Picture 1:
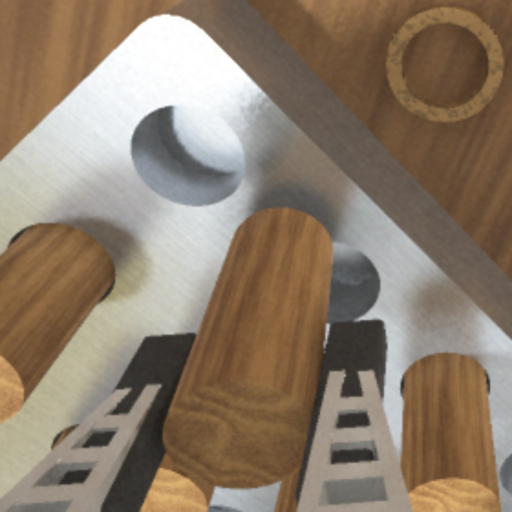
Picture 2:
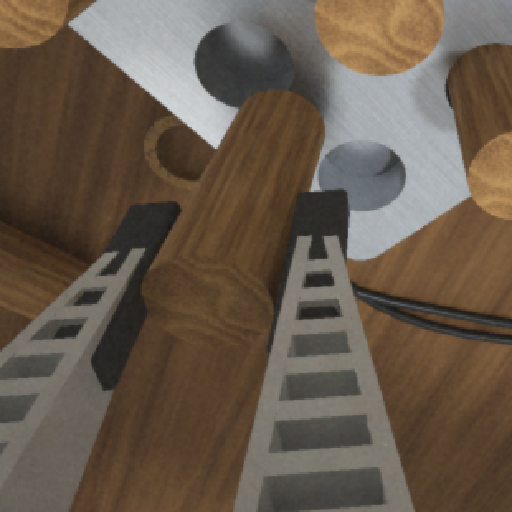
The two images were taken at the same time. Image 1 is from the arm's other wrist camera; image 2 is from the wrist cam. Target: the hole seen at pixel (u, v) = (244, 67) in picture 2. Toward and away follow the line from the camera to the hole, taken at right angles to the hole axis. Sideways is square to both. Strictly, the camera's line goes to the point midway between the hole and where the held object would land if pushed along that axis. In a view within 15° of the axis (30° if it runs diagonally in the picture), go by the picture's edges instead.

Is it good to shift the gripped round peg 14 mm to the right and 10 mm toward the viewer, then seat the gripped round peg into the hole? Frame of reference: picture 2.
No. That move goes the wrong way. Swing the gripped round peg's back end 4° to the right and 2° toward the viewer, pivoting on its leading end. Shift the gripped round peg 14 mm to the left and 10 mm toward the viewer. Then guide it straight in.
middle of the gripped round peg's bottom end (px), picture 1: (282, 251)
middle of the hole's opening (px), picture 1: (330, 284)
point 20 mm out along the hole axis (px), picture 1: (319, 335)
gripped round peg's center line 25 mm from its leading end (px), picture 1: (268, 316)
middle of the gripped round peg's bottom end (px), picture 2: (280, 128)
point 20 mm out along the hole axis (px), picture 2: (226, 106)
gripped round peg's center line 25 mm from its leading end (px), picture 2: (255, 189)
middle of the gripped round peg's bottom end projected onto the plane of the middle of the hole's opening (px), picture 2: (284, 114)
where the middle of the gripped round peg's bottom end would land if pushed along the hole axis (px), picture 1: (288, 236)
